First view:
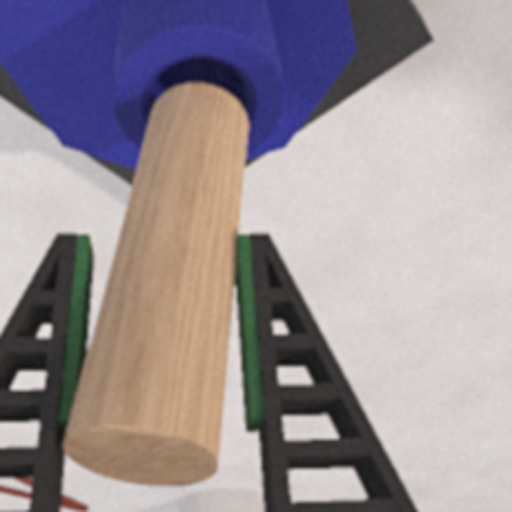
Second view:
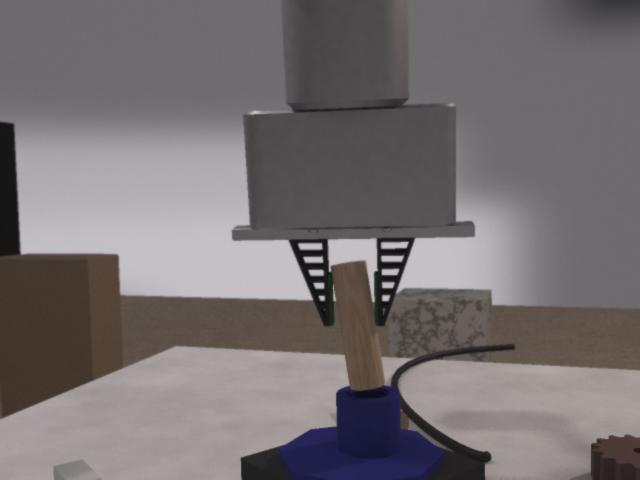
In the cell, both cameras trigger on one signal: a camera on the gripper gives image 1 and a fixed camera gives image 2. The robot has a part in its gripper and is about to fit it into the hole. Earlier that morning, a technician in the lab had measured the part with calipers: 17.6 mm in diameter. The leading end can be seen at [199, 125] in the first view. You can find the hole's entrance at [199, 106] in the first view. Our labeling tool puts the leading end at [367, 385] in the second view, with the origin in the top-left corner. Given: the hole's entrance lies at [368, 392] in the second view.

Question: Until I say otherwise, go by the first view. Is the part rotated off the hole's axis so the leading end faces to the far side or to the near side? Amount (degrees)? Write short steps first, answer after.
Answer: If it were straight, the part would be seen about 39° from end-on
It's seen about 38° from end-on
Its tail end leans 39 - 38 = 1° to the near side, so its leading end points to the far side
So: Far side, 1°
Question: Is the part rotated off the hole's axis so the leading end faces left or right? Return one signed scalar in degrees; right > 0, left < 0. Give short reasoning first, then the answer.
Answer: Leading end at [199, 125]
50 mm back along its center line: [155, 375]
If it were straight, that would be at [211, 379]
The difference has a component of 55.4 px left
At about 8.03 px/mm, that's 55.4 / 8.03 = 6.9 mm
Its tail end leans asin(6.9 / 50) = 8° that way, so its leading end points right
So: 8
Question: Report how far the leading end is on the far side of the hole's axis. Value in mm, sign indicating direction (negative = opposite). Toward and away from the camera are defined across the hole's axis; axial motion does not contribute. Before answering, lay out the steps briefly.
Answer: The first view: leading end at [199, 125], hole at [199, 106]
The second view: leading end at [367, 385], hole at [368, 392]
Let g be the gap along the axis, d the offset away from the first view's camera, and s the offset to the right in the first view
s ≈ -0.1 mm
In the first view it looks 3.3 mm out along the axis: 0.6 g + 0.8 d = 3.3
In the second view it looks 3.5 mm out along the axis: 0.96 g - 0.28 d = 3.5
Solving: g = 4.0 mm, d = 1.1 mm
So: 1.1
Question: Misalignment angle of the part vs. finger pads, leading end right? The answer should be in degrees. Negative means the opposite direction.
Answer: 8
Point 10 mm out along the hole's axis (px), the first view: [201, 142]
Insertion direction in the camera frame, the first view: [-0.05, -0.77, 0.64]
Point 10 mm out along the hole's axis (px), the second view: [367, 372]
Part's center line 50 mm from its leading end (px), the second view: [351, 284]
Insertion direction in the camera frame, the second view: [0.02, 1.00, 0.06]
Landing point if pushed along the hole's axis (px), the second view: [367, 393]
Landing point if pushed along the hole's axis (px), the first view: [198, 111]
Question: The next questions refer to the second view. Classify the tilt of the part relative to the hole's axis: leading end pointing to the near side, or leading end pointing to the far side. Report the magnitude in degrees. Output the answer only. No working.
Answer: Near side, 1°
